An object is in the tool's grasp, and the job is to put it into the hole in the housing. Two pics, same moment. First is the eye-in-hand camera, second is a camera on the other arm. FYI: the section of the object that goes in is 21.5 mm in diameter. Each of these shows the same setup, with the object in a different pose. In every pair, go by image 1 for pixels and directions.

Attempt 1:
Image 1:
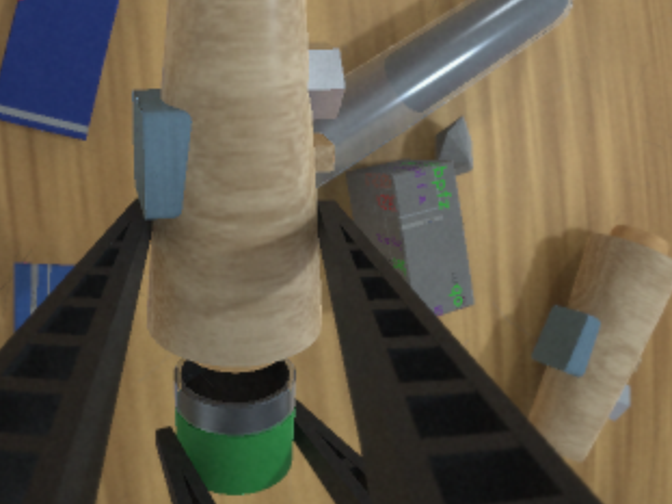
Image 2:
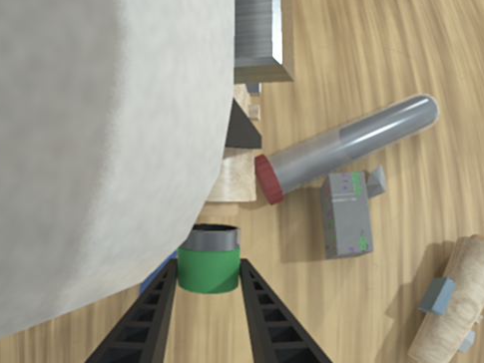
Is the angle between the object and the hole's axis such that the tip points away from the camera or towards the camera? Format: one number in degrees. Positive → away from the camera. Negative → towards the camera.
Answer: 0

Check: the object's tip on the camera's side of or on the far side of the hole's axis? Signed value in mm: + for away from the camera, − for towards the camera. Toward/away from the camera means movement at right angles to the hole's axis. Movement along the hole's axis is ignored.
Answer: 2

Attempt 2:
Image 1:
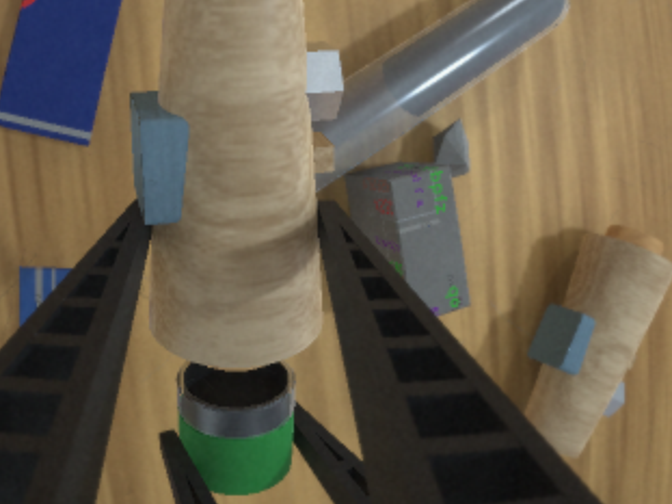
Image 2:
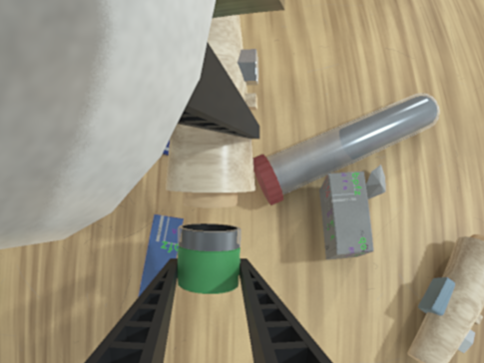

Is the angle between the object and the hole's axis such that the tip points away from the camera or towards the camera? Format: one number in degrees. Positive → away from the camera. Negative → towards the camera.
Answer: 2

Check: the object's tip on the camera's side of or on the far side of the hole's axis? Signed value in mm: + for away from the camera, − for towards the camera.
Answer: 0

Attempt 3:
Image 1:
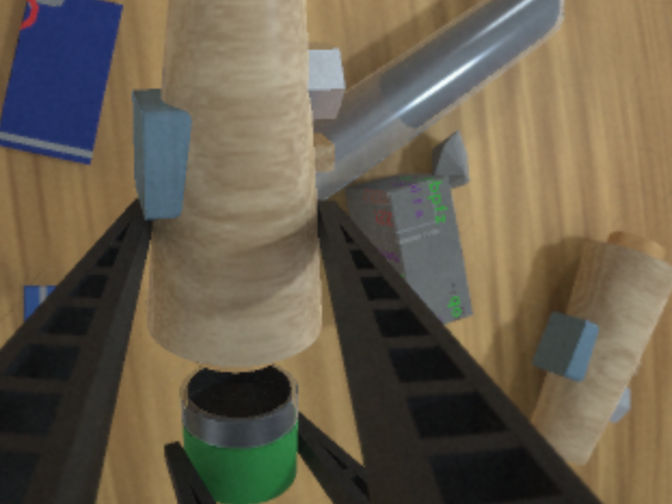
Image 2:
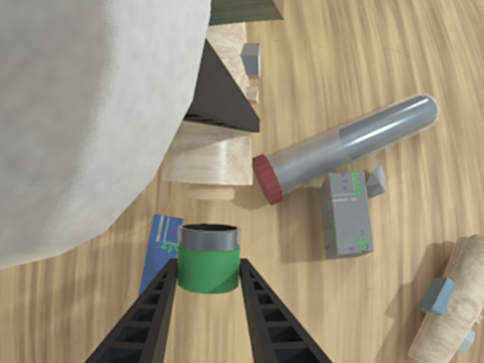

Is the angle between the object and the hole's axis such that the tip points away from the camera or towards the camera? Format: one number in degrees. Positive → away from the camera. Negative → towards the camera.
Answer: 1

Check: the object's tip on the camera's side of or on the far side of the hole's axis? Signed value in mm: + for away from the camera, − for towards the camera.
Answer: -2

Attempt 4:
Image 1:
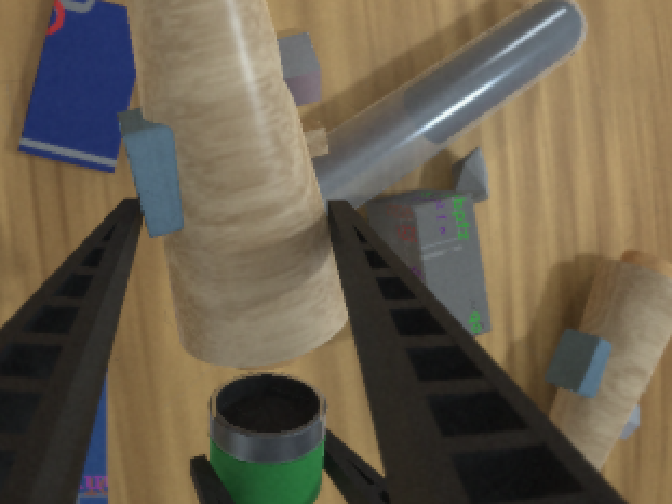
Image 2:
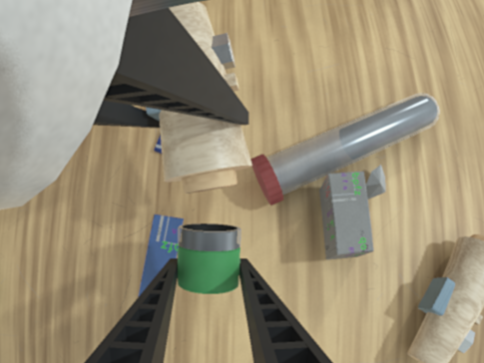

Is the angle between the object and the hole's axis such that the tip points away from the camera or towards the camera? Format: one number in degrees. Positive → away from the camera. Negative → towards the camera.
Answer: 2

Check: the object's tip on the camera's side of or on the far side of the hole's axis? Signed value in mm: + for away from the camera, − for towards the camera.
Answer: 0

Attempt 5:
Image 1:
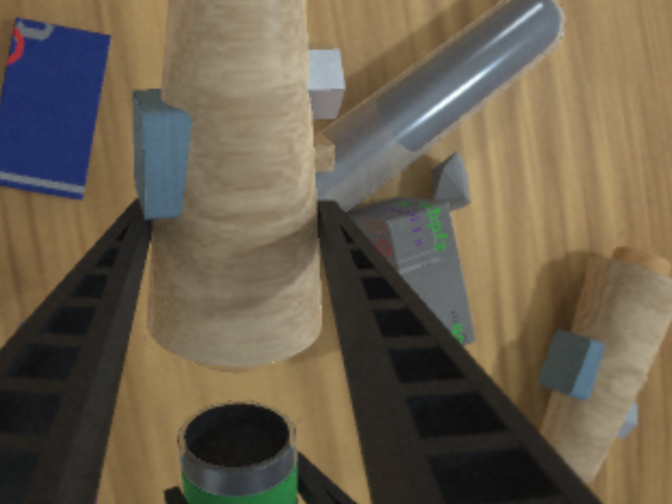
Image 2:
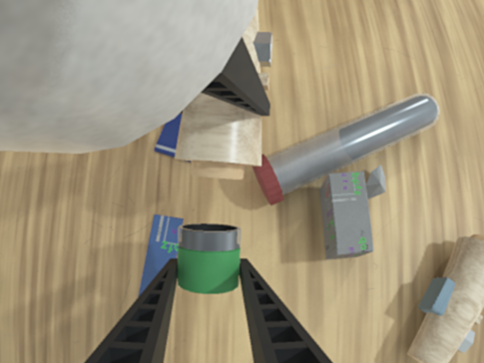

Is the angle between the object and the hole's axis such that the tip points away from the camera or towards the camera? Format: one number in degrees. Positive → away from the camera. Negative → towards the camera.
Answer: 0

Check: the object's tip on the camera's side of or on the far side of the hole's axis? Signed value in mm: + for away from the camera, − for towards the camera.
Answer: 4
